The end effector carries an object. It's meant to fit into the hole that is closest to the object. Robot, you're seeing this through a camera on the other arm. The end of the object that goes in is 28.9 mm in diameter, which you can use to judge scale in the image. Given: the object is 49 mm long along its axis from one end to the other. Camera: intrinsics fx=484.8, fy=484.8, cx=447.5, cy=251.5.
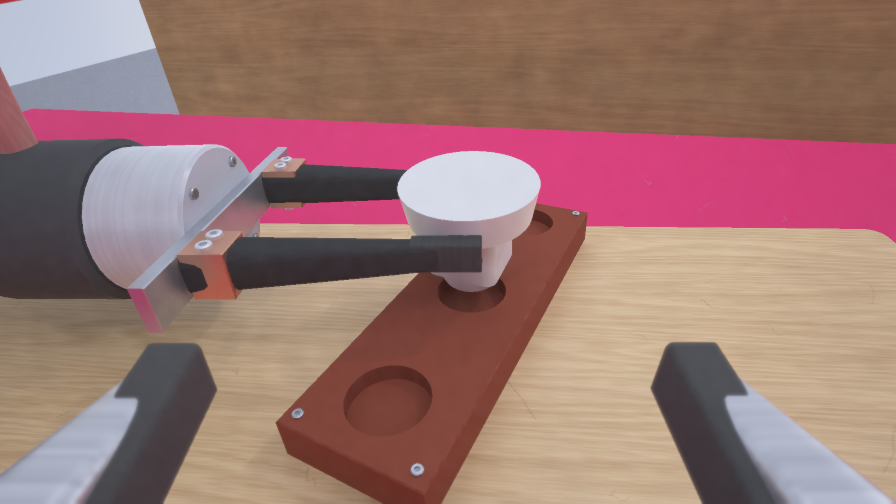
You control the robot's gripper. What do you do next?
Swing the object's top 4 degrees away from the camera, pivoting on its tip. Shift the object 7.3 mm towards the camera. Then guide it straight in.
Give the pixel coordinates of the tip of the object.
x=471, y=274
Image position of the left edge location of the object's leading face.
x=445, y=275
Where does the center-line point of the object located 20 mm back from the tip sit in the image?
x=470, y=239
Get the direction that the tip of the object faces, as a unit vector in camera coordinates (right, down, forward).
[0.06, 0.80, 0.60]
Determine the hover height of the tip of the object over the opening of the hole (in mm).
3.8
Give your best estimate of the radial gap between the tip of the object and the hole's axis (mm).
7.3
